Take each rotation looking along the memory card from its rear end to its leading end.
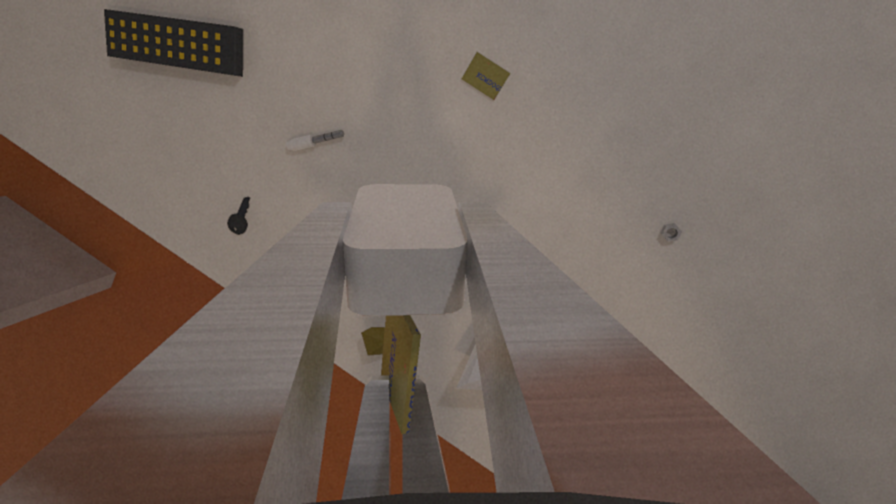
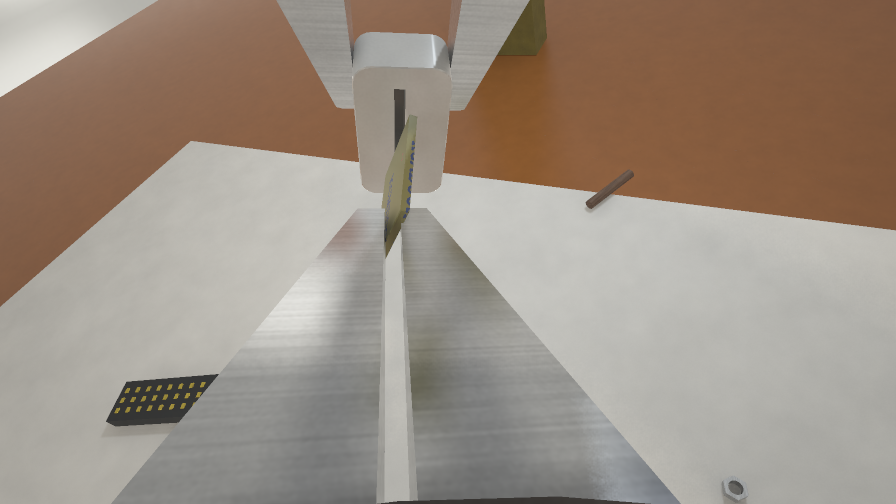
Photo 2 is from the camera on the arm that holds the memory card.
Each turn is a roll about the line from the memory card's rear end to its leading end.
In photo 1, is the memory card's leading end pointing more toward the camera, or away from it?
toward
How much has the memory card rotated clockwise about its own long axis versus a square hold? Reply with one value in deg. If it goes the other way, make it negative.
16
